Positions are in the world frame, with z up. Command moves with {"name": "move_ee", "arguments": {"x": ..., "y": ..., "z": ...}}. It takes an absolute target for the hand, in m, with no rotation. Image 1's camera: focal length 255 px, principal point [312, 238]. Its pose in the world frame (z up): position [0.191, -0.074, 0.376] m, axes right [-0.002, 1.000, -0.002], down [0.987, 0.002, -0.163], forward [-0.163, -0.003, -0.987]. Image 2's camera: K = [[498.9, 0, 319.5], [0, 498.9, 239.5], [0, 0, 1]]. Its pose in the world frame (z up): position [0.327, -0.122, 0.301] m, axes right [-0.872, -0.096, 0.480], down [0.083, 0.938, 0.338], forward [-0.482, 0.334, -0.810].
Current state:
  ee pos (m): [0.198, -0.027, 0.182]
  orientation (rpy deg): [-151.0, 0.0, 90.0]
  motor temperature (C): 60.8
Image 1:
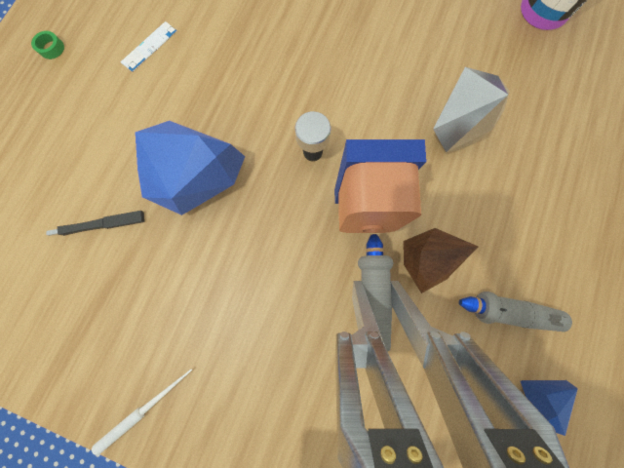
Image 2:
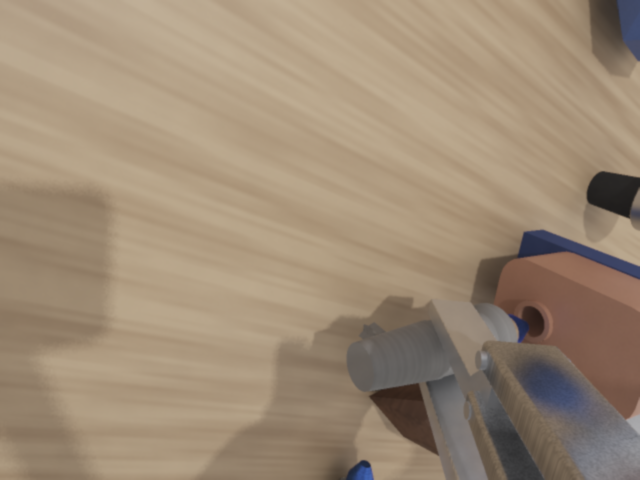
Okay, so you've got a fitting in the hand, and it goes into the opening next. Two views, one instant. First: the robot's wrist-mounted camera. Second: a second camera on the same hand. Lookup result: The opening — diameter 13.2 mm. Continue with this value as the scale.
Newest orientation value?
[-151.0, 0.0, 90.0]
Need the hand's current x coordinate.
0.198 m
